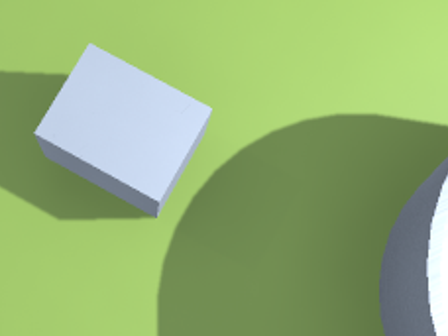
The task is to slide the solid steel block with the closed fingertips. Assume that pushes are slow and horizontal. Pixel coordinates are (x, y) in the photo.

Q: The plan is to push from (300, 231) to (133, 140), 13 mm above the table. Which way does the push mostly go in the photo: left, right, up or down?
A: left

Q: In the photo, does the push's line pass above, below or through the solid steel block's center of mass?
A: Through it

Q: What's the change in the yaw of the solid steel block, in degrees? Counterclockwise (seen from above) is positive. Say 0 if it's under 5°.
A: 0
